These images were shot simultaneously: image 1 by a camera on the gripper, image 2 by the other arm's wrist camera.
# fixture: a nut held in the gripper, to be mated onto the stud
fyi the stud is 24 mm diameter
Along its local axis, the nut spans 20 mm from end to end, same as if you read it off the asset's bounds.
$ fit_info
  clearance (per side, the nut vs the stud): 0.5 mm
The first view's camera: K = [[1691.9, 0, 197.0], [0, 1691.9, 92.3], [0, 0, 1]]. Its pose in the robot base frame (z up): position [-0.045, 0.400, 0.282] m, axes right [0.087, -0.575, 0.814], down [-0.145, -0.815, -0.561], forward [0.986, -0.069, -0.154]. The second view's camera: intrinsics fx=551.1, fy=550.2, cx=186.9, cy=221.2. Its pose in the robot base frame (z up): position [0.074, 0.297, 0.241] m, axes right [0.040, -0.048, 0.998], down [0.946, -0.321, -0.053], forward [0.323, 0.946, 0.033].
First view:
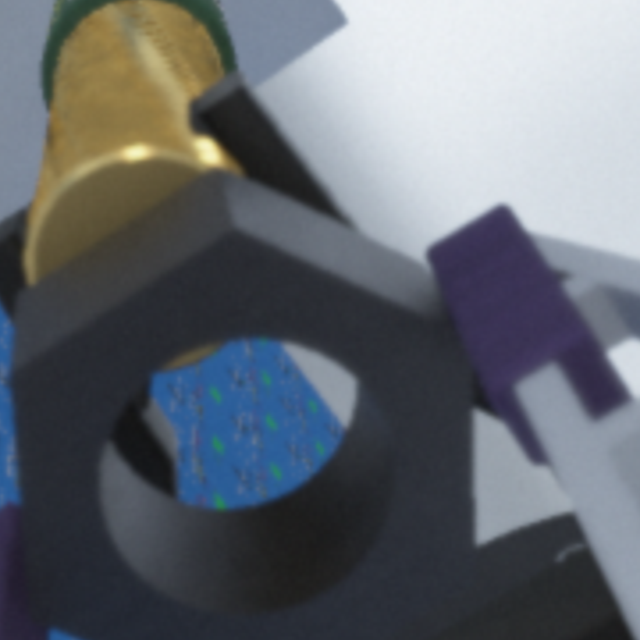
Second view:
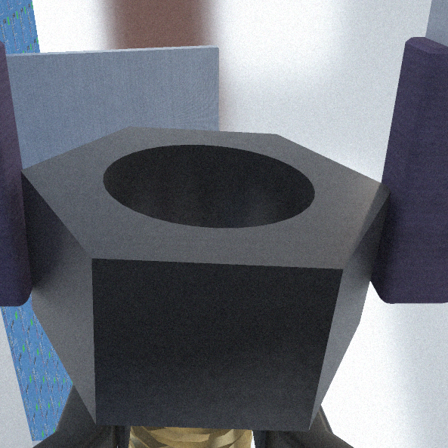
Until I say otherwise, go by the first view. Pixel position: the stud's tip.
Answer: (146, 265)

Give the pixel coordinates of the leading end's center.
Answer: (227, 387)

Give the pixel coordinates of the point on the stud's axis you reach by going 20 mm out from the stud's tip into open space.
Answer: (149, 343)

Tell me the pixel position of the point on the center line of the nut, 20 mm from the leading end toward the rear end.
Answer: (248, 478)

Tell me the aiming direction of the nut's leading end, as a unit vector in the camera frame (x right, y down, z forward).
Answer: [-0.07, -0.21, 0.97]

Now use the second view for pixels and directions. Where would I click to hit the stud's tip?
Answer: (193, 284)

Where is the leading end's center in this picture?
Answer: (197, 318)

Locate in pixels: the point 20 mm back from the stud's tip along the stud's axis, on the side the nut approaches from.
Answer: (196, 168)

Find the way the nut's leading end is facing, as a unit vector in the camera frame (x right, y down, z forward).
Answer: [-0.06, 0.89, 0.45]

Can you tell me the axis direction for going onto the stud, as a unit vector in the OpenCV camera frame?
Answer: [-0.02, 0.89, 0.46]

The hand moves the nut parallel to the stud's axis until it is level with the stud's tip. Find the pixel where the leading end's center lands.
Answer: (197, 338)

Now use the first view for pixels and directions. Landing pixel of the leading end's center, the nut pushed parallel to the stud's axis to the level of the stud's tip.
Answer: (225, 373)

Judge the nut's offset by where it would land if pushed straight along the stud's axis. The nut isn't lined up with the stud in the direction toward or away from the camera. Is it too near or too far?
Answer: Too far

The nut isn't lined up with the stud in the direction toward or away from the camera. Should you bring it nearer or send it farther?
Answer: Nearer

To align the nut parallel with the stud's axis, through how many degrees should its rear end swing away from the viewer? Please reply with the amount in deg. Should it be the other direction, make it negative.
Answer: +1

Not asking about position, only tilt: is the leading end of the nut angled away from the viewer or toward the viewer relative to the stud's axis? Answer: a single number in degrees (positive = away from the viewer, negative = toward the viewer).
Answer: +1
